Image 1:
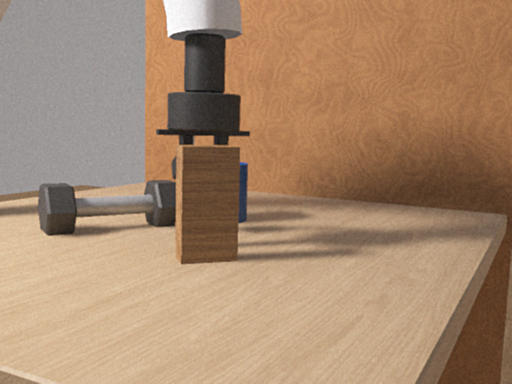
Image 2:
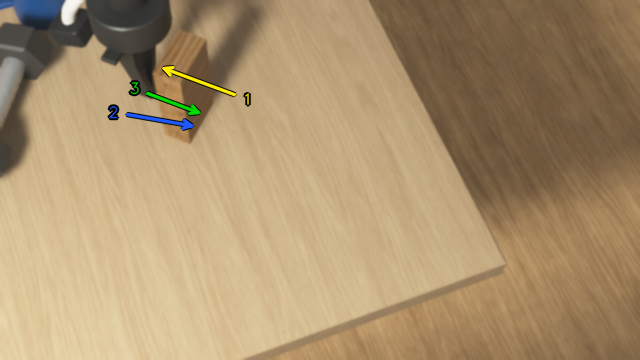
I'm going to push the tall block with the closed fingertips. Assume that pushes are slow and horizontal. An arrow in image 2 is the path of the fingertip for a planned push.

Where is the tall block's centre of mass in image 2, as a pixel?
(184, 88)

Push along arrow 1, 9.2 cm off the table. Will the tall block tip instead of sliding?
Yes
